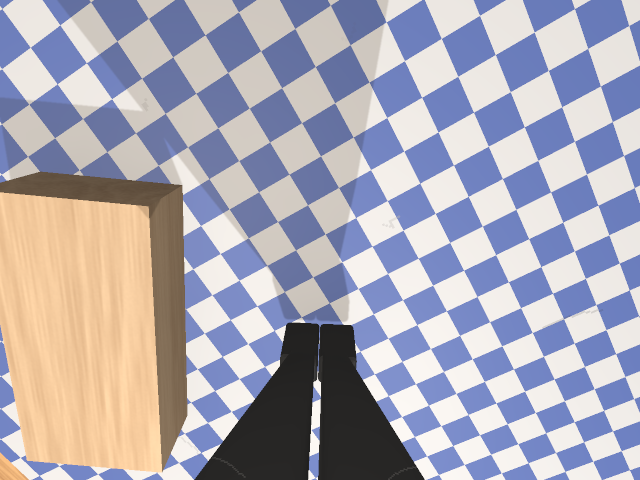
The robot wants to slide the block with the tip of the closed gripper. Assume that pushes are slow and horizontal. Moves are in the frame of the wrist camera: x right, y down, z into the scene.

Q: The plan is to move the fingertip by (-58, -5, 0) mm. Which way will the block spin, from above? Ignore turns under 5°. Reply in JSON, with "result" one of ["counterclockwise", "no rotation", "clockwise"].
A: {"result": "no rotation"}

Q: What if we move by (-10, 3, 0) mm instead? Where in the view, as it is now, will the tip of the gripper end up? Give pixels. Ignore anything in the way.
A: (282, 344)
